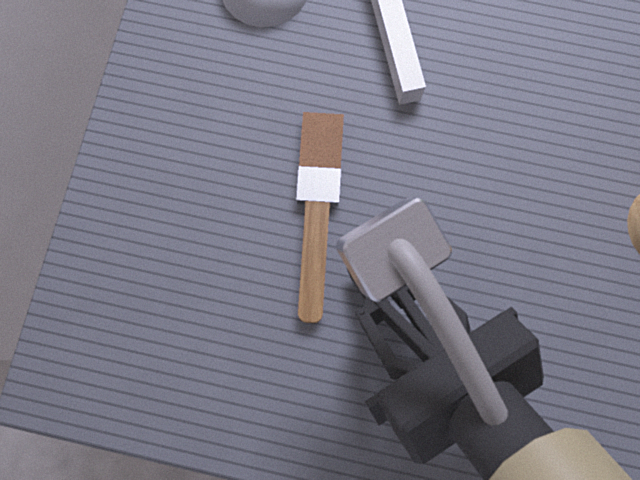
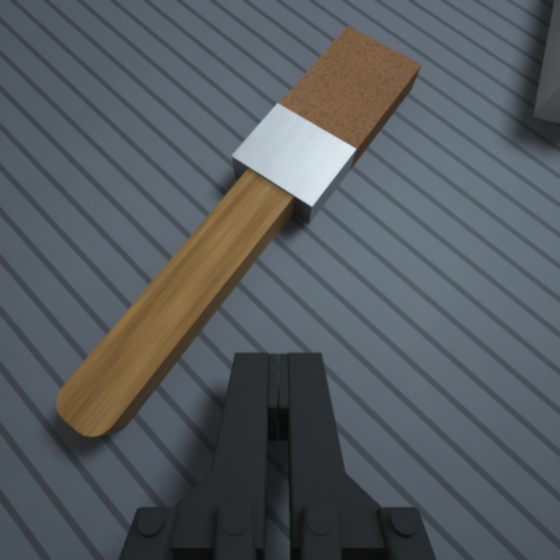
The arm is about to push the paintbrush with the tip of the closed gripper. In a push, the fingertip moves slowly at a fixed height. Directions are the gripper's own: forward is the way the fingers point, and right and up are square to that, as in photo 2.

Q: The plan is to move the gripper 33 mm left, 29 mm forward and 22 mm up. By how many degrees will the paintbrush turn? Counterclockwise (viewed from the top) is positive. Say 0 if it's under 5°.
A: -20

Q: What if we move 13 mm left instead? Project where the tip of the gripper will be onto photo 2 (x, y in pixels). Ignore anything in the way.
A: (232, 370)
